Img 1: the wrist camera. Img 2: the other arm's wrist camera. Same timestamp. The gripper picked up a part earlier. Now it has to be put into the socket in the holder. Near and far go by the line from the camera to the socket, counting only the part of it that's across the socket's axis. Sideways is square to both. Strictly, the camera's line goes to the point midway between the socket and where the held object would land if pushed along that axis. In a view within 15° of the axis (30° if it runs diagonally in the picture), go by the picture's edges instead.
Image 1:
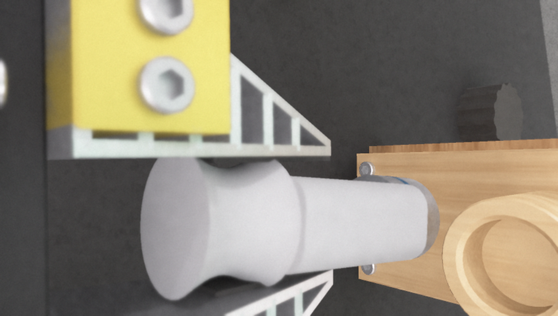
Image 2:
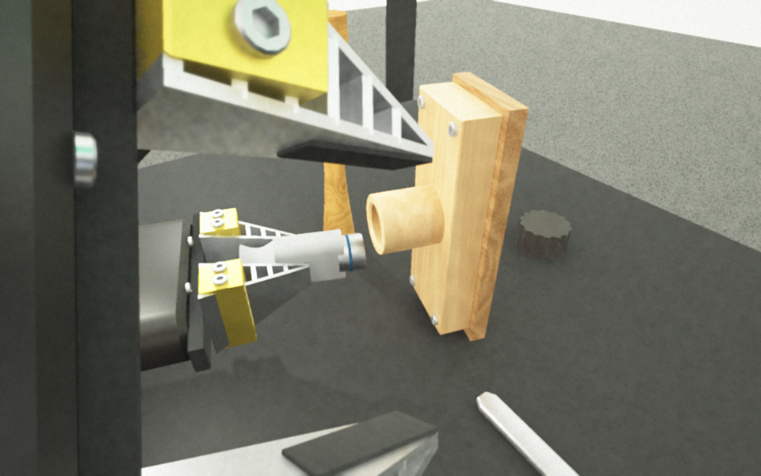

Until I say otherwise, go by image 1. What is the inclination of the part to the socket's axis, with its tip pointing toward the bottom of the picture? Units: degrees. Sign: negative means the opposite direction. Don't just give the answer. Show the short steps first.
Tip at (404, 218)
50 mm back along its center line: (208, 220)
If it were straight, that would be at (208, 251)
The difference has a component of 28.5 px toward the top of the picture
At about 6.74 px/mm, that's 28.5 / 6.74 = 4.2 mm
Its rear end leans asin(4.2 / 50) = 5° that way, so its tip points toward the bottom of the picture
Answer: 5
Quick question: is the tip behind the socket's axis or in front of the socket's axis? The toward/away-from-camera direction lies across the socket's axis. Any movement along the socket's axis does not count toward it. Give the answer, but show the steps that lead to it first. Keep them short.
Image 1: tip at (404, 218), socket at (506, 268)
Image 2: tip at (362, 251), socket at (374, 224)
Let g be the gap along the axis, d the offset away from image 1's camera, and s the offset downward in image 1
s ≈ -14.8 mm
In image 1 it looks 13.3 mm out along the axis: 0.44 g + 0.89 d + 0.16 s = 13.3
In image 2 it looks 8.1 mm out along the axis: 0.97 g + 0.06 d - 0.23 s = 8.1
Solving: g = 3.9 mm, d = 15.7 mm
Answer: Behind
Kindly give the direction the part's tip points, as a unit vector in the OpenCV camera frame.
[0.77, 0.08, 0.64]
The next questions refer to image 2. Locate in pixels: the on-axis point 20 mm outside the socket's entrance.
(331, 232)
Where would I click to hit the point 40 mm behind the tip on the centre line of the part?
(278, 262)
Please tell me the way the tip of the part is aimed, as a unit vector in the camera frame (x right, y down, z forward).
[0.98, -0.13, 0.17]
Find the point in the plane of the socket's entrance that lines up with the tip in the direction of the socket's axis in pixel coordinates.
(370, 249)
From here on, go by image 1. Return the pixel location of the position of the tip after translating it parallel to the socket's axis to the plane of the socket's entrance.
(414, 216)
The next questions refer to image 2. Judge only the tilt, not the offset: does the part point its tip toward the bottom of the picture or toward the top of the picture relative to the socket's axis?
Down
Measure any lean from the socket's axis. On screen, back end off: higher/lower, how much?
Higher, 3°
